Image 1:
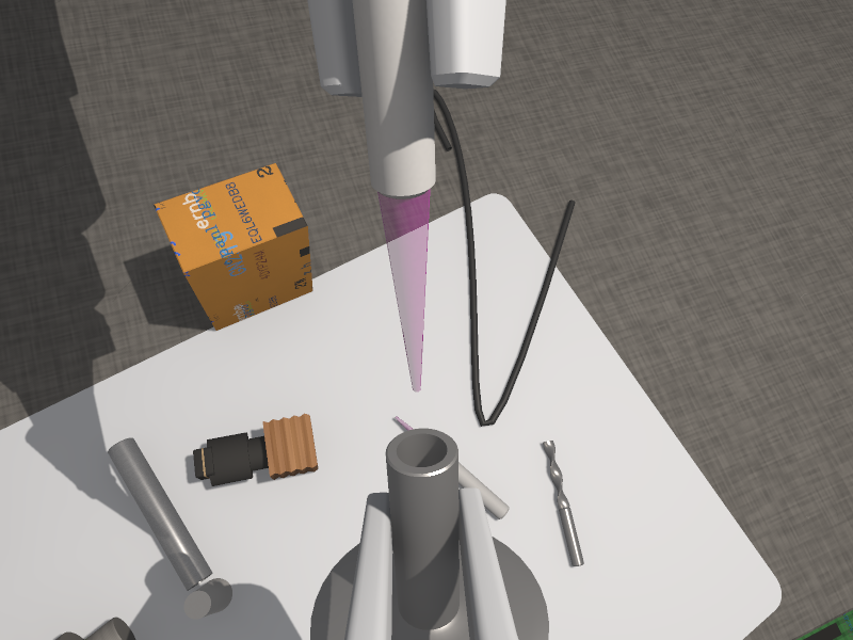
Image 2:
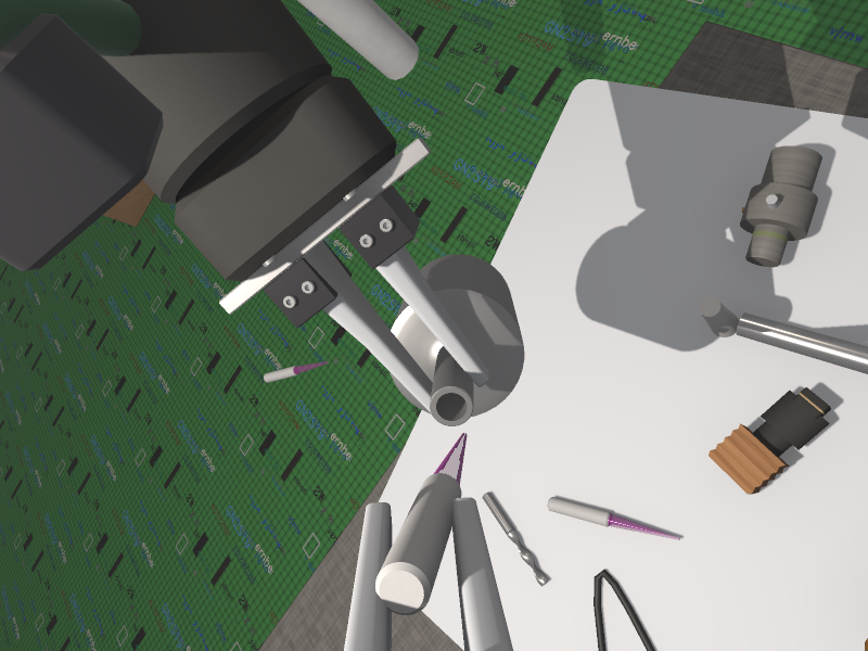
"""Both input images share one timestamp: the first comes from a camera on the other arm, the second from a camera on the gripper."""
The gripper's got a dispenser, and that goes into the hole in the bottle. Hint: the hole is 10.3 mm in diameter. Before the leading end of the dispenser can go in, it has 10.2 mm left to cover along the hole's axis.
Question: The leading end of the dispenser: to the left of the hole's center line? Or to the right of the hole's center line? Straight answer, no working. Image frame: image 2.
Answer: Right
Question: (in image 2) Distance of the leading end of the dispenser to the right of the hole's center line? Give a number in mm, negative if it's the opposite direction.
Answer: 4.6
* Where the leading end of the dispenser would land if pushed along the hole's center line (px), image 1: (418, 429)
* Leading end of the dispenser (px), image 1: (416, 389)
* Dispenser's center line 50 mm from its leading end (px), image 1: (401, 156)
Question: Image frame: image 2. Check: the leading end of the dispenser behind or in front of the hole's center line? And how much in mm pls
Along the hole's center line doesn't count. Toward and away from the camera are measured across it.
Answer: Behind, 4.8 mm
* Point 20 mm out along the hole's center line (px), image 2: (449, 435)
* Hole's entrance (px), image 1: (421, 449)
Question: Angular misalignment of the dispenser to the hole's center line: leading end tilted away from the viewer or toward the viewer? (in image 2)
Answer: Away
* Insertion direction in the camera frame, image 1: [0.03, 0.88, 0.47]
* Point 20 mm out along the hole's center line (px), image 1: (418, 365)
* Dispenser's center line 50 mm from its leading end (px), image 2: (438, 499)
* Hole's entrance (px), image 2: (451, 407)
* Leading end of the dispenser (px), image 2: (464, 435)
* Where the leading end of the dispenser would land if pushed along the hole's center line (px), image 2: (464, 420)
